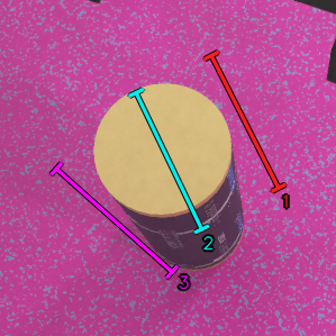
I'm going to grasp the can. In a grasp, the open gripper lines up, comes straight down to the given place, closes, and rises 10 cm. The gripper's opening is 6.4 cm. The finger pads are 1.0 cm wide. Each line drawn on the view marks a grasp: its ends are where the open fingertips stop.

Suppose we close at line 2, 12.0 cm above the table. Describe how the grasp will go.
It's held firmly, and lifts cleanly.
